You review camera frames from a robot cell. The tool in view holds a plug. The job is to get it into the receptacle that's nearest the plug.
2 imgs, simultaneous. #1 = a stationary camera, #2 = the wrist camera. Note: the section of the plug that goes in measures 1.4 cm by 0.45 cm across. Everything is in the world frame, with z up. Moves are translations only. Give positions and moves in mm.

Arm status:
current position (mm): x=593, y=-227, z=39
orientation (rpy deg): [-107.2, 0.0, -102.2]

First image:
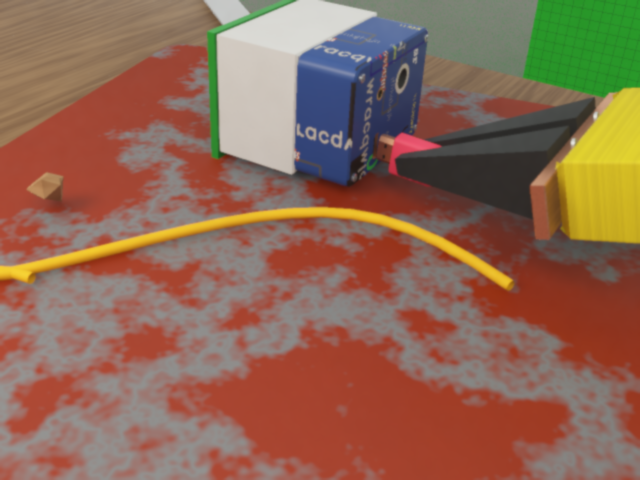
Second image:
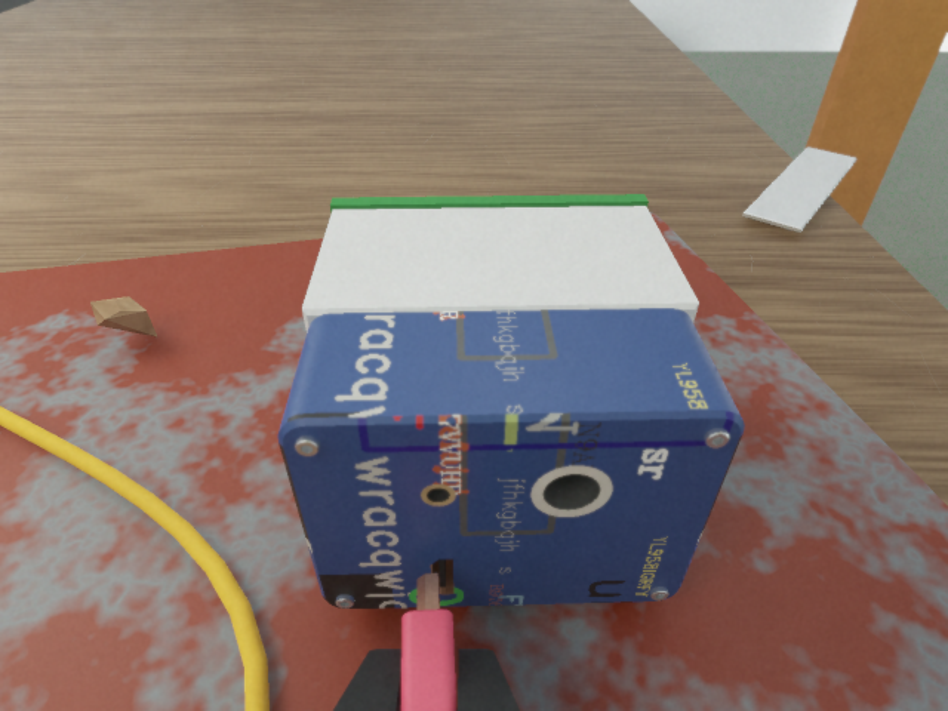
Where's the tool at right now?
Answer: x=593, y=-227, z=39

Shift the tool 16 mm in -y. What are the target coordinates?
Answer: x=593, y=-243, z=39
